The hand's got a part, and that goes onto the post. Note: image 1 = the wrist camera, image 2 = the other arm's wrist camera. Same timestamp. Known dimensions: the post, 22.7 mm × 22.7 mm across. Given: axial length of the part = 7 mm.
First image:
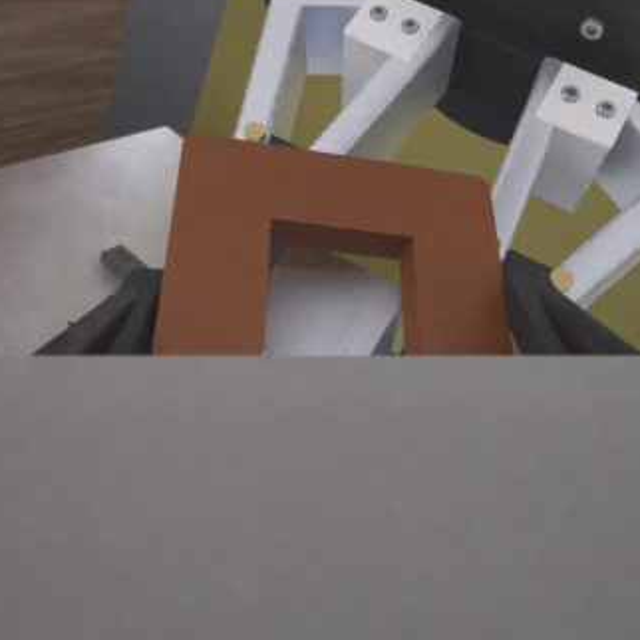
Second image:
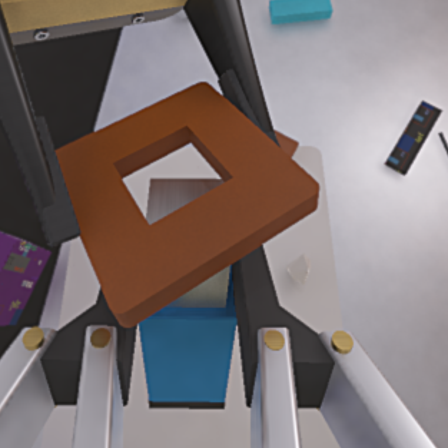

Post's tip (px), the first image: (319, 310)
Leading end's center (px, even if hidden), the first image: (333, 313)
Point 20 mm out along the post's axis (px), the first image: (324, 247)
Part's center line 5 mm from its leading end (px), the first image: (340, 298)
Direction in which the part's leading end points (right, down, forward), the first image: [-0.23, 0.51, 0.83]
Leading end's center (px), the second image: (175, 187)
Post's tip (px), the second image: (188, 208)
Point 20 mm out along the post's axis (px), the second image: (188, 154)
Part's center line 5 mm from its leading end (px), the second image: (171, 175)
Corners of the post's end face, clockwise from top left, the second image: (150, 178), (226, 178), (232, 243), (143, 242)
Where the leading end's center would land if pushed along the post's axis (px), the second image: (175, 202)
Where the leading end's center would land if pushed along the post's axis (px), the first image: (331, 329)

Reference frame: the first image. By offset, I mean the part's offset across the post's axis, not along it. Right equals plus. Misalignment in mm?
2.3 mm

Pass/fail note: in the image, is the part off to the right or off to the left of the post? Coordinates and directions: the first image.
Off to the right

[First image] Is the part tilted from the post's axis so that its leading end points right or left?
Left

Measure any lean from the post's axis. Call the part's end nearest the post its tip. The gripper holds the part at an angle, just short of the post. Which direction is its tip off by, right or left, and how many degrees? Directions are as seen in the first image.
Left, 10 degrees

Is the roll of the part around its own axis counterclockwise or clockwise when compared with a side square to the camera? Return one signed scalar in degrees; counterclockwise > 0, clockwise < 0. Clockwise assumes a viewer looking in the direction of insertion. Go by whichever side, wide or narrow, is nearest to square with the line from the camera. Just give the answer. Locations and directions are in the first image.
23

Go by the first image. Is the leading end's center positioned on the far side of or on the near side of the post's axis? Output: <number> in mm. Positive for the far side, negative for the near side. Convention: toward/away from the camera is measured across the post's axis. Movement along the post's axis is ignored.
-3.3

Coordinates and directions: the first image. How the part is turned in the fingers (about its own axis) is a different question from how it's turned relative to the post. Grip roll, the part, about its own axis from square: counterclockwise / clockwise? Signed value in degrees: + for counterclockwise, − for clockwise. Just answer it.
0

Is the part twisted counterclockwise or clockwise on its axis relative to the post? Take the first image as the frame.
Counterclockwise

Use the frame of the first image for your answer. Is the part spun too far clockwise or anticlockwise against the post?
anticlockwise

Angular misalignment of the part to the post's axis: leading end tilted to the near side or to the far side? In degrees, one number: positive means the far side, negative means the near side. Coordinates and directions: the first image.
-1

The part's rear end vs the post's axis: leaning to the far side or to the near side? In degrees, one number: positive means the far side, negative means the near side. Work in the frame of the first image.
1
